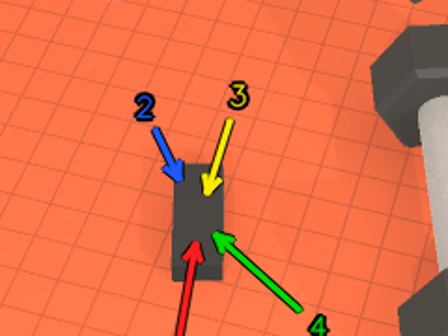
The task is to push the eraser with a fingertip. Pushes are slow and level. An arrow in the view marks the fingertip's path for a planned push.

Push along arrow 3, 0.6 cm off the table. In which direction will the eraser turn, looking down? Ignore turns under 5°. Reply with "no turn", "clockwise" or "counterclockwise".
no turn
